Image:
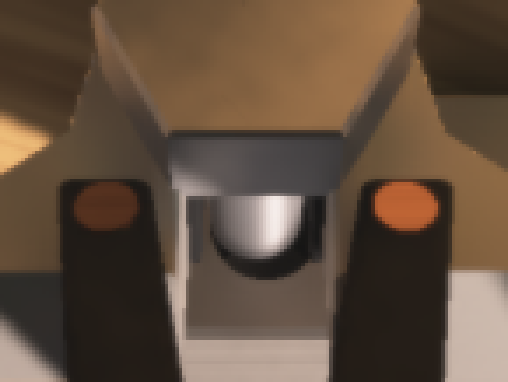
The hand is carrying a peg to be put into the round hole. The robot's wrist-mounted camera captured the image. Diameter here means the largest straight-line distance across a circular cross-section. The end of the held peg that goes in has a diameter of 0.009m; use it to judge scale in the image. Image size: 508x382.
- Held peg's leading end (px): (255, 215)
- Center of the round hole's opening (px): (266, 225)
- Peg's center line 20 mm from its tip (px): (255, 118)
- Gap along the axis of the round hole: 2.5 mm
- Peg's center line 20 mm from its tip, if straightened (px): (256, 118)
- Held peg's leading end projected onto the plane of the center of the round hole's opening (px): (255, 225)
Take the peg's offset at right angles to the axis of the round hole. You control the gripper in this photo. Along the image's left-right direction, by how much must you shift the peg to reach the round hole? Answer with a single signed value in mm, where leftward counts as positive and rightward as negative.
-1.0 mm
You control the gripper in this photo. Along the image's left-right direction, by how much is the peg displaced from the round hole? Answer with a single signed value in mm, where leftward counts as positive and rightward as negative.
+1.0 mm
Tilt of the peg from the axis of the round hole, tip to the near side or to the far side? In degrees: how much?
0 degrees
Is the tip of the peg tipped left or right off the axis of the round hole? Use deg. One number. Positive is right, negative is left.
0
